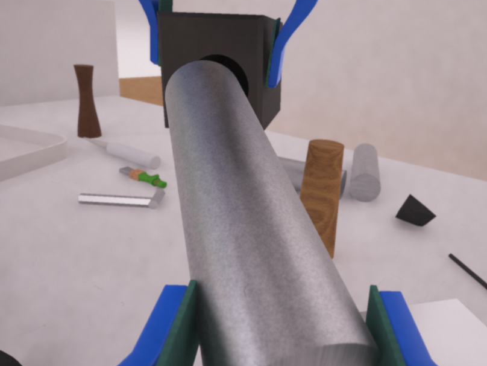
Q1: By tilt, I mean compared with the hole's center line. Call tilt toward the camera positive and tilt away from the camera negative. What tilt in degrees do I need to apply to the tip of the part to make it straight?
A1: +17°

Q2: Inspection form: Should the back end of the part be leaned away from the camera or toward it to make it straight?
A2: The back end should be leaned 17° away from the camera.

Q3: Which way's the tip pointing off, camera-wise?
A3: Away from the camera.

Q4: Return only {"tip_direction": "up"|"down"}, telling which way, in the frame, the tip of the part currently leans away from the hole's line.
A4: {"tip_direction": "up"}

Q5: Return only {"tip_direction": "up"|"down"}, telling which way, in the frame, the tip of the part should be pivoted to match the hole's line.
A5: {"tip_direction": "down"}

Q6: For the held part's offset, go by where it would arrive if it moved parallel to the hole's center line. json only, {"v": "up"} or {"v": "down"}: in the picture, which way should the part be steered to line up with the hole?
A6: {"v": "up"}

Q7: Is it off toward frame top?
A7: No

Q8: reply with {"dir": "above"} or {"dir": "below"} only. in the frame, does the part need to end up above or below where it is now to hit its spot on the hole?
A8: {"dir": "above"}

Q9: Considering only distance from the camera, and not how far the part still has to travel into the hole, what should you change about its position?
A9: Move it farther from the camera

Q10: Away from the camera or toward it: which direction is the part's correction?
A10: Away from the camera.

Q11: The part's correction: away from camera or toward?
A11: Away from the camera.
